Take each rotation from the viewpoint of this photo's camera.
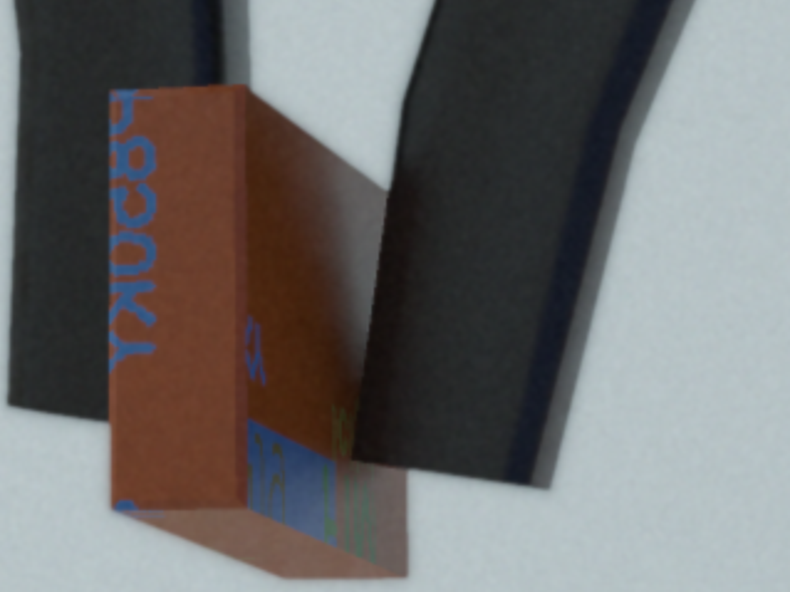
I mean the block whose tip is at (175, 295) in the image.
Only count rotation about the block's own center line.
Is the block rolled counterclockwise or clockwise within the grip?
counterclockwise

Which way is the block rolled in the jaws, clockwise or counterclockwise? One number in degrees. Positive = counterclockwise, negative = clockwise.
9
